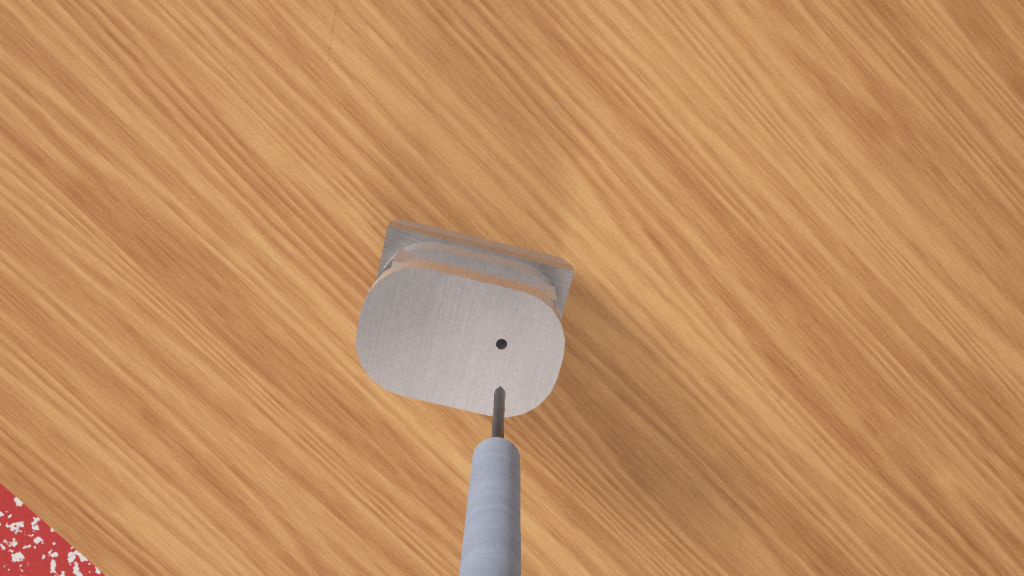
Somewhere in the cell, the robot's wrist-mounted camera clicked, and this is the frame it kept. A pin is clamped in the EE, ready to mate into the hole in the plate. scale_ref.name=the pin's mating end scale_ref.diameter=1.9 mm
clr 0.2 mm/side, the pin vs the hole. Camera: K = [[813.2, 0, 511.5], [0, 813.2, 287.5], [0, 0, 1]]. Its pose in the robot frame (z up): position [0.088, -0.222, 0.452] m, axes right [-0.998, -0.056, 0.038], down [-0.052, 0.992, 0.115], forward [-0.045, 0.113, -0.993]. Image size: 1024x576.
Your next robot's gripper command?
It's lined up and straight, so slide it straight in.
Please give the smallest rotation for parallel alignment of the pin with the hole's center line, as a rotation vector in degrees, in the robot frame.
[0, 0, 0]
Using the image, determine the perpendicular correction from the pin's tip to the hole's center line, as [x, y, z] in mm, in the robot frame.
[0.0, 0.2, 0.0]
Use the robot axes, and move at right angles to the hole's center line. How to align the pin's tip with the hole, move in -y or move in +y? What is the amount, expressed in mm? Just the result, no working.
+y, 0.2 mm
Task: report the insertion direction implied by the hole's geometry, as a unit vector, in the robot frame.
[-0.03, -0.15, -0.99]
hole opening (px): (501,344)
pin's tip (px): (500,386)
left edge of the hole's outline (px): (495,344)
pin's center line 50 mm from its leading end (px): (491,548)
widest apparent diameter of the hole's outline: 11 px
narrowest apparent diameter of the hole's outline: 11 px
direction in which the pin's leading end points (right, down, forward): [0.01, -0.26, 0.97]
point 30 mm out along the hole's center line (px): (499,403)
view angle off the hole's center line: 19.3 degrees
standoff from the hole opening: 23.1 mm
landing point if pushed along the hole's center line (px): (501,343)
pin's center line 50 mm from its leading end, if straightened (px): (494,549)
